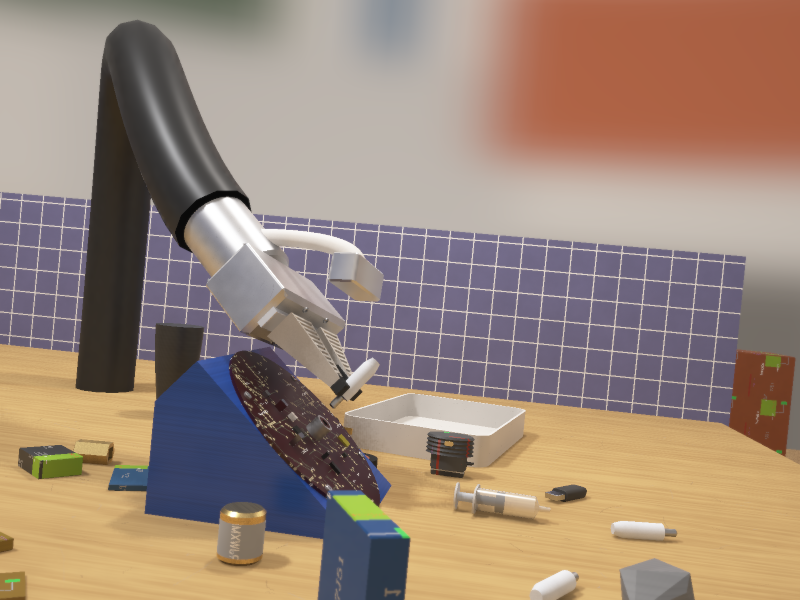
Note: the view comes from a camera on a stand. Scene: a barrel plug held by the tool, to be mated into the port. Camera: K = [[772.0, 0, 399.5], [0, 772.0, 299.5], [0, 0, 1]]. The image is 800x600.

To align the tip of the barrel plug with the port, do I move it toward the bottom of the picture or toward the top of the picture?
Down
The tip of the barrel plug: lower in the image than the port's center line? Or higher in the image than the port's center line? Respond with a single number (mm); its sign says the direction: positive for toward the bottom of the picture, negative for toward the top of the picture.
-5.4
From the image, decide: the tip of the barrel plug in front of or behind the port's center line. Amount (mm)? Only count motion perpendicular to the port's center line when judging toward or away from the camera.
Hard to tell from this view: probably between 5.0 mm in front and 6.0 mm behind. A closer look or another angle would help.
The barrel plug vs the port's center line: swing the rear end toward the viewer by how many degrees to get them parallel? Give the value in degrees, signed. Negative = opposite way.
+20
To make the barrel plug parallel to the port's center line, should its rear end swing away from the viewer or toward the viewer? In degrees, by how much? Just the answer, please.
Toward, 20°
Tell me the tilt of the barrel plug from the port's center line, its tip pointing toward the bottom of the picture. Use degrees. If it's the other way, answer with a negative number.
+3
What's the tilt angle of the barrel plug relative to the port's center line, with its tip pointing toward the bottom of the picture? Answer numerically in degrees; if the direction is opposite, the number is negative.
+3
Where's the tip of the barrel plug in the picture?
(331, 406)
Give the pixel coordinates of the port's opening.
(325, 422)
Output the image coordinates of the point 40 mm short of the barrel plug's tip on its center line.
(368, 368)
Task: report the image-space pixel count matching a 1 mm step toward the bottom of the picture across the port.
1.3
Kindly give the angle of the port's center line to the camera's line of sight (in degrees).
74°
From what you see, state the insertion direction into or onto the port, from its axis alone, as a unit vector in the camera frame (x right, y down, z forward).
[-0.73, 0.68, 0.10]
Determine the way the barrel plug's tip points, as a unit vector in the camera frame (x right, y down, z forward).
[-0.68, 0.69, -0.24]
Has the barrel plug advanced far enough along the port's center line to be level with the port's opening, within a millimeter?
No
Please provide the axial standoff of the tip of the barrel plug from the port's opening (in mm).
11.9 mm
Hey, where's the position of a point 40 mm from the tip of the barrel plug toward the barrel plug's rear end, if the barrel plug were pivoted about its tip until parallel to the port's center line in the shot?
(370, 370)
